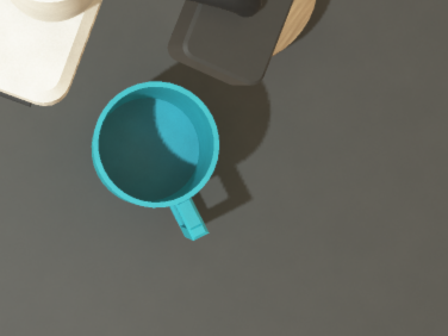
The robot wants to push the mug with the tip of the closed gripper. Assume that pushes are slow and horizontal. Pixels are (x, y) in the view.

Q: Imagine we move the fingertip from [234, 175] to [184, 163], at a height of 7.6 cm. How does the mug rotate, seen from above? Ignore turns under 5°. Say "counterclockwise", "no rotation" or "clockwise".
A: no rotation

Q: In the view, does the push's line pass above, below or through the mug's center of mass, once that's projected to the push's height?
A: Through it

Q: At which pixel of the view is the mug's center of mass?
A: [154, 154]
